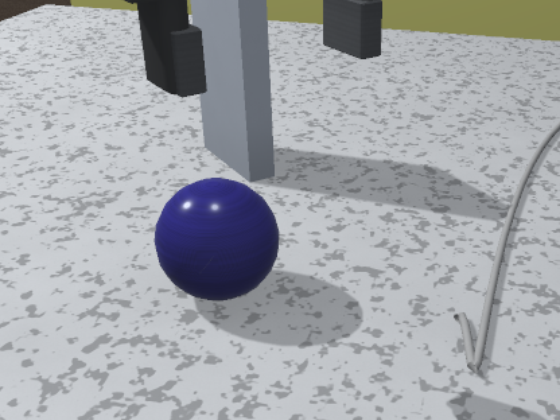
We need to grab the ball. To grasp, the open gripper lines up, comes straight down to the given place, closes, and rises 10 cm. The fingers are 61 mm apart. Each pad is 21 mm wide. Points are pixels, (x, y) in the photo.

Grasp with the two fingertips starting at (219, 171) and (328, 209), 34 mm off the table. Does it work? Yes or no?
No
